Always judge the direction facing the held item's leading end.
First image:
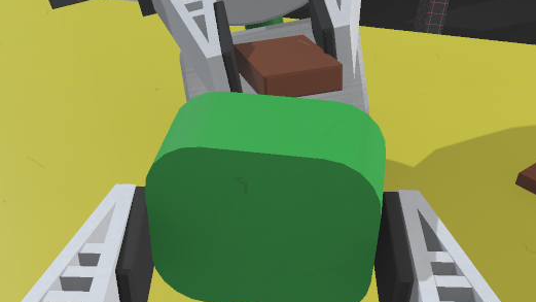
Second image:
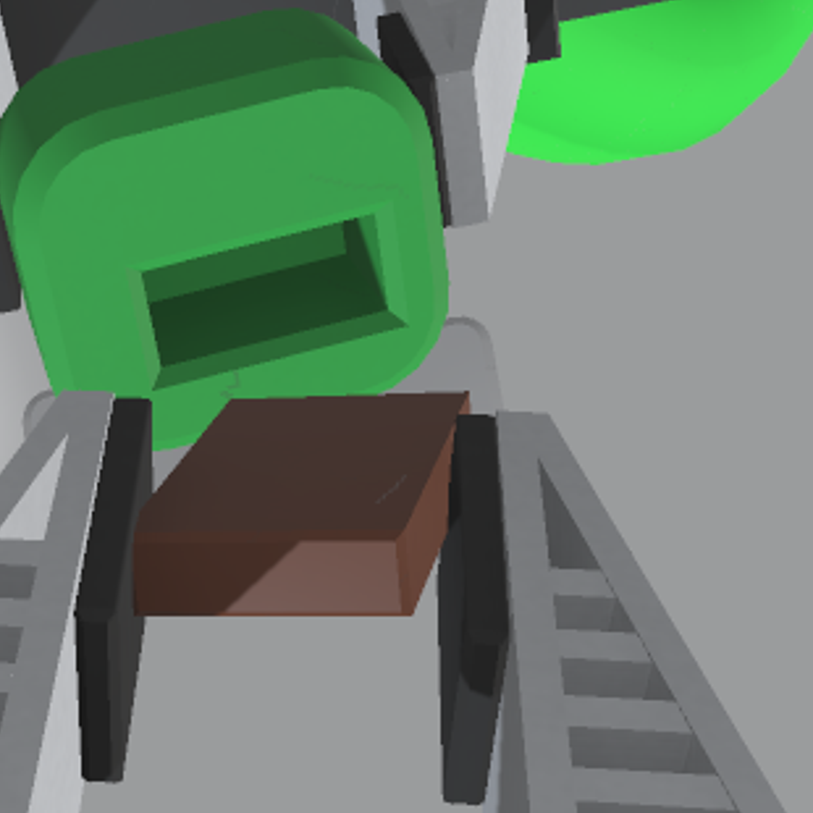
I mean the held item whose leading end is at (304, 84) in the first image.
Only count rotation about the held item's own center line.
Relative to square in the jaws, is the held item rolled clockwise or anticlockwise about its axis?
clockwise
